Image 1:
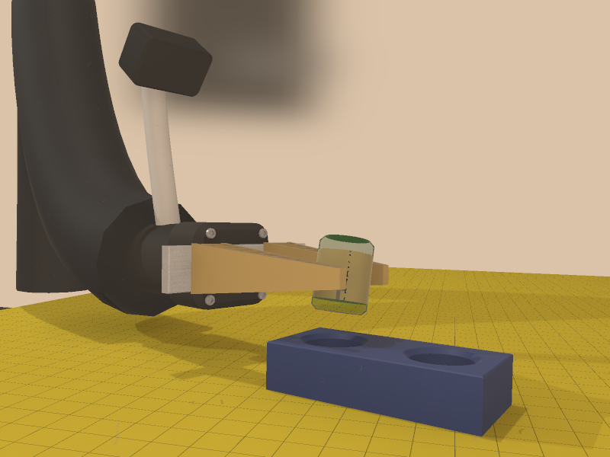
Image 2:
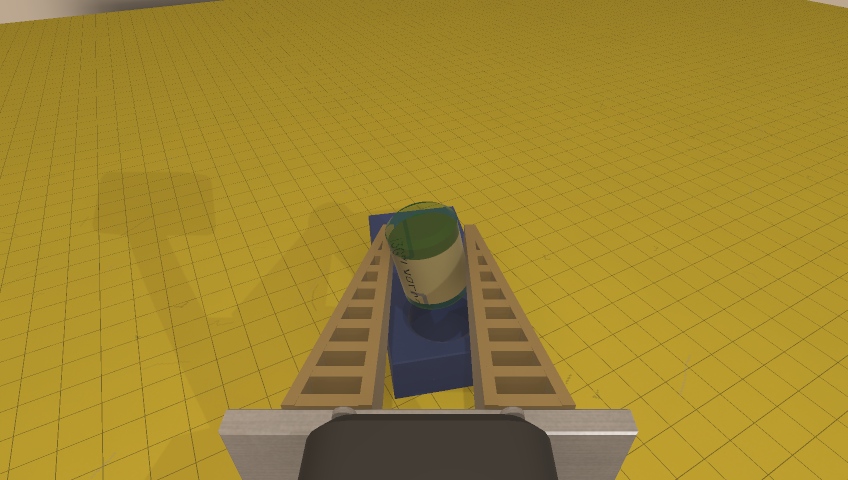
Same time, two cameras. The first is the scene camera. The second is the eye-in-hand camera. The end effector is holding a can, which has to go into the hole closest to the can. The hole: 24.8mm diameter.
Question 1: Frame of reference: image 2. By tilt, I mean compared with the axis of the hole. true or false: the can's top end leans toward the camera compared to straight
true
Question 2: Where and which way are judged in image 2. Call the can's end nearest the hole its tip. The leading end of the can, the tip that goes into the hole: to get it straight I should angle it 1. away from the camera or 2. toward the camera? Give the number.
2
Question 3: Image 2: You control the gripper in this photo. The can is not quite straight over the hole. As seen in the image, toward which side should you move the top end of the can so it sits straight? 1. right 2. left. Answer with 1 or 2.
1
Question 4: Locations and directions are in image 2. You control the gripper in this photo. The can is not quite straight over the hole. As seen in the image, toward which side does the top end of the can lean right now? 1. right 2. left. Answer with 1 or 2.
2
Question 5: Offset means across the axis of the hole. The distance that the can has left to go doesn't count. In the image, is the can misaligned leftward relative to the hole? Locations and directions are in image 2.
Yes
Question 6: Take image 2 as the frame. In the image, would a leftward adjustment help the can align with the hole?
No
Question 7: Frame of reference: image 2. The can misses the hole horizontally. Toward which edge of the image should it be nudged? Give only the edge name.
right
